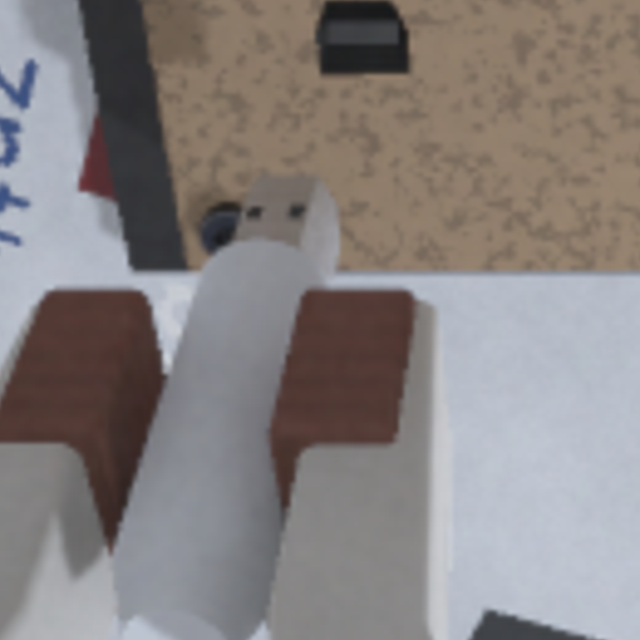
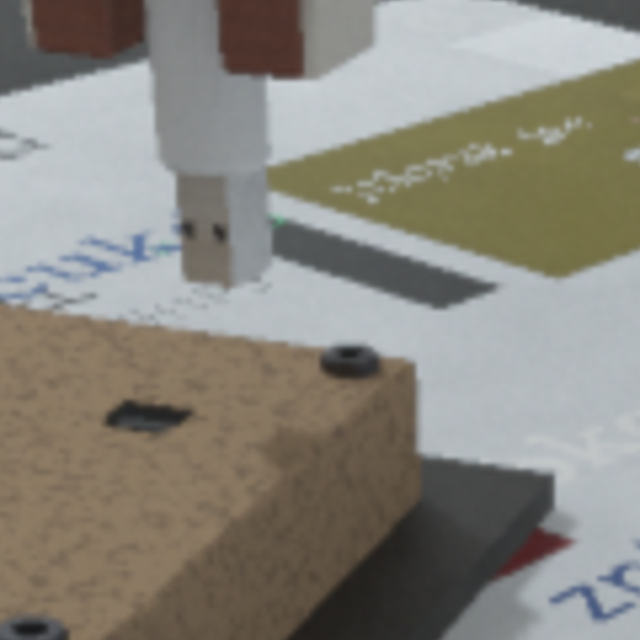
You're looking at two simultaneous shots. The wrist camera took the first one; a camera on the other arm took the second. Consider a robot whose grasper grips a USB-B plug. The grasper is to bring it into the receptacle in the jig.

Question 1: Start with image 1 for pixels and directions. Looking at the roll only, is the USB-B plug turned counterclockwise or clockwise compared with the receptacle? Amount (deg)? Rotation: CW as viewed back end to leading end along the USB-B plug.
0°

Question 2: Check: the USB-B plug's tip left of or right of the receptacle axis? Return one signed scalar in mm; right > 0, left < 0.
-1.9

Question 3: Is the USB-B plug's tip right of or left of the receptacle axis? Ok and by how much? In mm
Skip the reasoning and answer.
left, 1.9 mm

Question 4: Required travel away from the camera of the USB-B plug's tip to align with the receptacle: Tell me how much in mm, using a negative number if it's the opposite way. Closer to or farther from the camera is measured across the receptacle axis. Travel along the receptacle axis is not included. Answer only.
-10.8

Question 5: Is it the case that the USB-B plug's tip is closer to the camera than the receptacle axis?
no
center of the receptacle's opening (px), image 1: [361, 37]
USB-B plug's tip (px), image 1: [291, 209]
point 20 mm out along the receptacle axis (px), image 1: [328, 159]
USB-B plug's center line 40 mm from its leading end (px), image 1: [202, 540]
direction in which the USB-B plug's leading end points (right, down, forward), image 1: [0.00, -0.62, 0.78]
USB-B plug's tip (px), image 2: [223, 275]
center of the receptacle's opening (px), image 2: [146, 417]
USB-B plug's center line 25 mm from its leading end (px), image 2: [205, 31]
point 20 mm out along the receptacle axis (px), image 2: [129, 229]
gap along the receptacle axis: 12.9 mm
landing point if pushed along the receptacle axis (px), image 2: [231, 392]
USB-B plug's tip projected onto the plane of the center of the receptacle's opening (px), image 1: [314, 130]

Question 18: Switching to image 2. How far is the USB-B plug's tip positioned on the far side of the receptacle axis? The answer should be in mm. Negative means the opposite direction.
6.2
